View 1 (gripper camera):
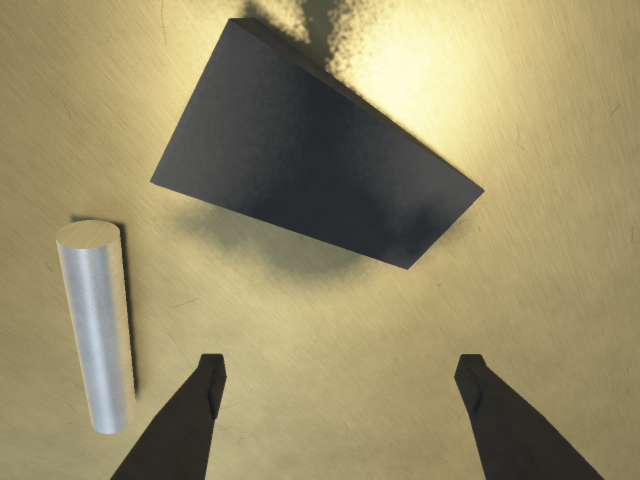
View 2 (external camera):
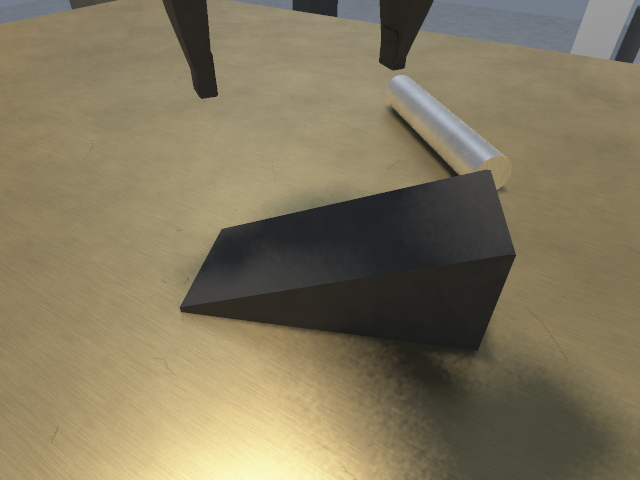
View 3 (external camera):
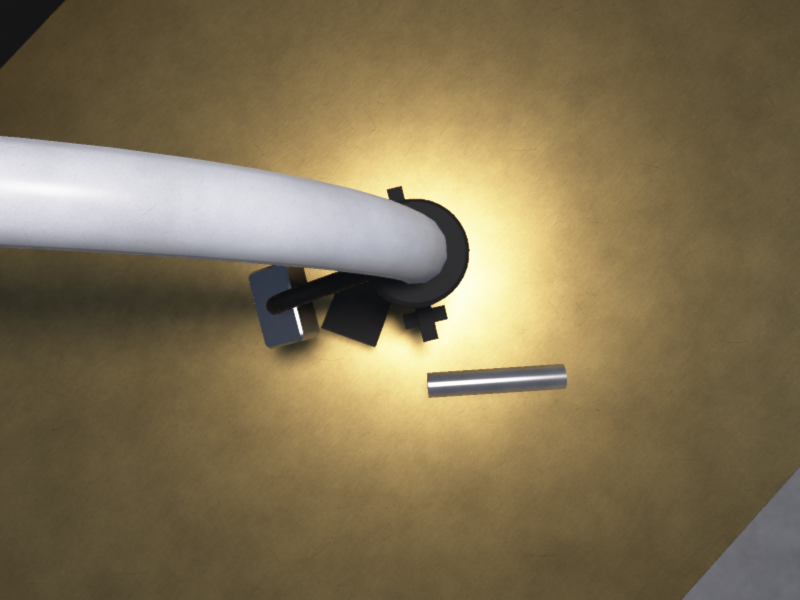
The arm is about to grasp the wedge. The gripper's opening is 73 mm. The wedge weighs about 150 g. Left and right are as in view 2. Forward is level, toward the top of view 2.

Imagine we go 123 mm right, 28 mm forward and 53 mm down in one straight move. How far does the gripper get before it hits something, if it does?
All the way
